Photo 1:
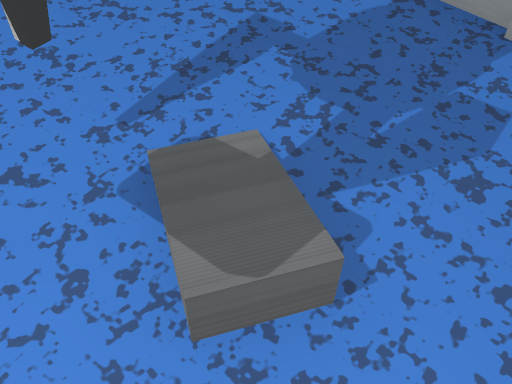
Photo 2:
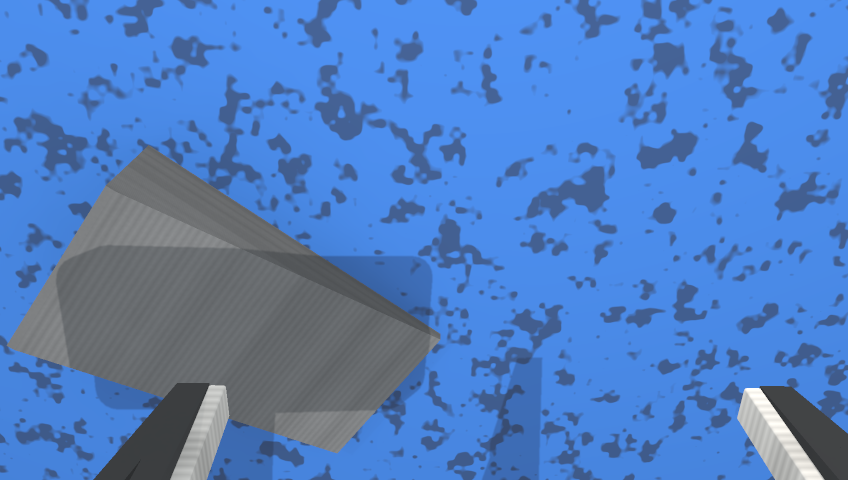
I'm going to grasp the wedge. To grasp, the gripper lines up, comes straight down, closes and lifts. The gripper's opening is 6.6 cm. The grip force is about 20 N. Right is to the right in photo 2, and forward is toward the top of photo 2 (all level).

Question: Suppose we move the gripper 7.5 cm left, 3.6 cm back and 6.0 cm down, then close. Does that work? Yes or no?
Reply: No
